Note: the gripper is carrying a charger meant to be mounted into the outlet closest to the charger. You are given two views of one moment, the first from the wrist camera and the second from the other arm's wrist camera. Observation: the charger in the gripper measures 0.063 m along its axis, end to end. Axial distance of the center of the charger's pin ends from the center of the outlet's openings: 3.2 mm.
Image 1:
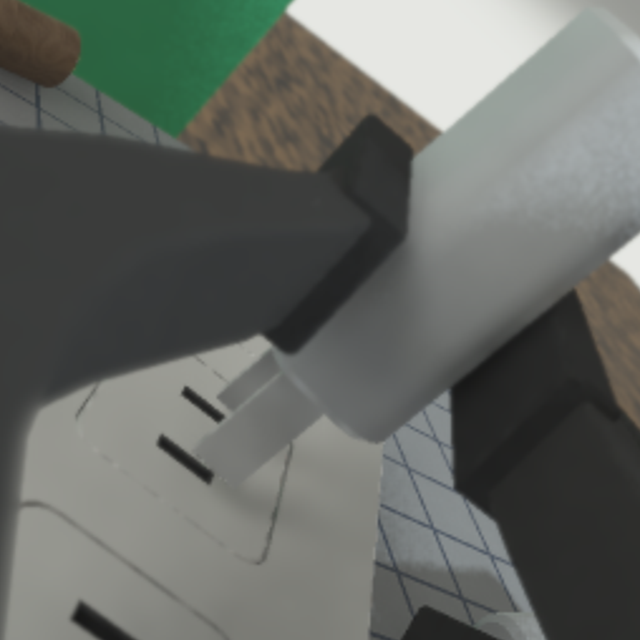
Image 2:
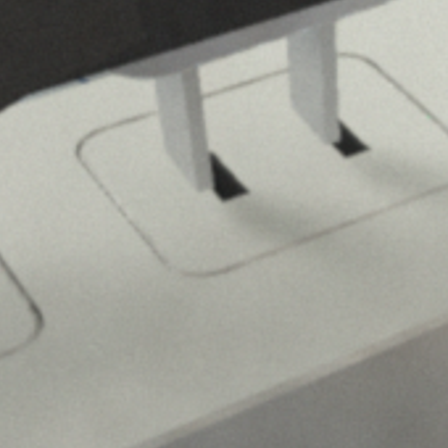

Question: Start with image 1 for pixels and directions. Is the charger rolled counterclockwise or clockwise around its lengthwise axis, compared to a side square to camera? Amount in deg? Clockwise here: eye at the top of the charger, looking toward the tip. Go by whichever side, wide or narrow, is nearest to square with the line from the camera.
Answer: counterclockwise, 14°
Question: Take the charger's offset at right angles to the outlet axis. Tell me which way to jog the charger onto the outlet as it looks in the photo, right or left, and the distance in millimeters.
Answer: Left, 3 millimeters
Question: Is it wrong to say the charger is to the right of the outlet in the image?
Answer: No
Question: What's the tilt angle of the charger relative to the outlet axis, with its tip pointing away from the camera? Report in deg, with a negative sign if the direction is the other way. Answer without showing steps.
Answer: 0
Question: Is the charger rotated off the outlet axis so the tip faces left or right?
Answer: left
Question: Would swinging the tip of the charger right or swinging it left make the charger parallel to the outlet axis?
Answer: right
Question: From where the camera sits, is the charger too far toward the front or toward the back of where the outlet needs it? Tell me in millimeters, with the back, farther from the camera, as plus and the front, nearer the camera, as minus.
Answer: -3 mm
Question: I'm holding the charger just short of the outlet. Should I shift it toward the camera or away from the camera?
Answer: I should shift it away from the camera.
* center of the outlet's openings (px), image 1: (197, 432)
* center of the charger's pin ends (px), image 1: (223, 439)
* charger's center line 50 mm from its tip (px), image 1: (562, 154)
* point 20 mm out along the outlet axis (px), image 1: (307, 313)
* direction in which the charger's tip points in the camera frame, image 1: [-0.74, 0.64, 0.20]
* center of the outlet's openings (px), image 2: (278, 154)
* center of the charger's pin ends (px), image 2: (253, 149)
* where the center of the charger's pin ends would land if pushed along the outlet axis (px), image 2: (257, 178)
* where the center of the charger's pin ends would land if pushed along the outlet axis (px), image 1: (206, 458)
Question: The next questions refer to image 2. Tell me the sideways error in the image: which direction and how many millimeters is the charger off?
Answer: Left, 2 mm
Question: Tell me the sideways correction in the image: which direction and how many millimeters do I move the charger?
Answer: Right, 2 mm
